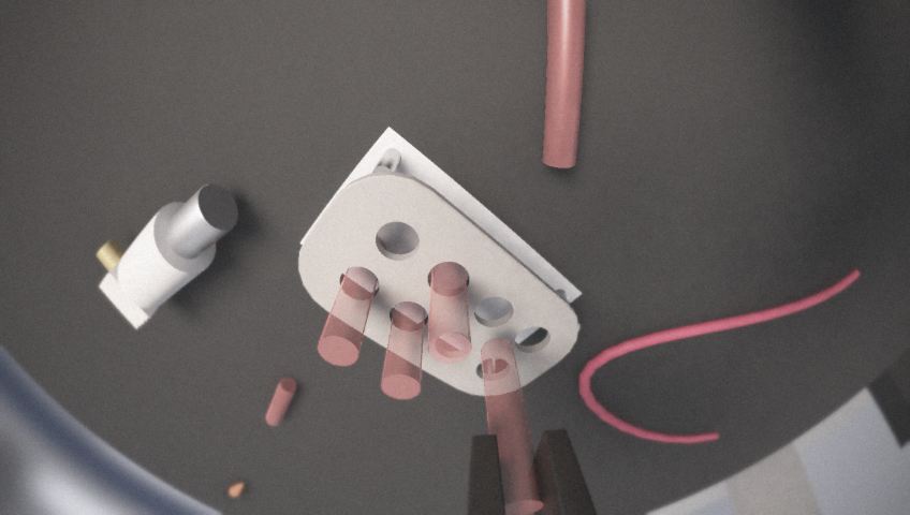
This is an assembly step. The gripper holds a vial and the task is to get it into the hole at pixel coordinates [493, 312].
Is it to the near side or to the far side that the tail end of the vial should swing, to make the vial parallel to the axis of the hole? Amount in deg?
0.2° to the near side
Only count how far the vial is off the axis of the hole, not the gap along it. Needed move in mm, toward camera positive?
6.7 mm
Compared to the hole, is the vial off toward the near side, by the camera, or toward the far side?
Toward the far side, 6.7 mm.
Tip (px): (496, 348)
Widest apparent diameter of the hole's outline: 39 px
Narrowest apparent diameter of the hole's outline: 30 px
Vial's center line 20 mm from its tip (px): (506, 410)
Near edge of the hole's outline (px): (491, 297)
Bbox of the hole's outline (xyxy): [474, 296, 513, 327]
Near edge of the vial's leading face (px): (494, 338)
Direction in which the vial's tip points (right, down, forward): [-0.03, -0.50, 0.86]
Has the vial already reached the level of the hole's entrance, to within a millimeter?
No
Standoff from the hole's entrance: 6.9 mm
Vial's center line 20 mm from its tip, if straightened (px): (505, 410)
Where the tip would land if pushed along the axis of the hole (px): (493, 331)
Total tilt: 0.2°
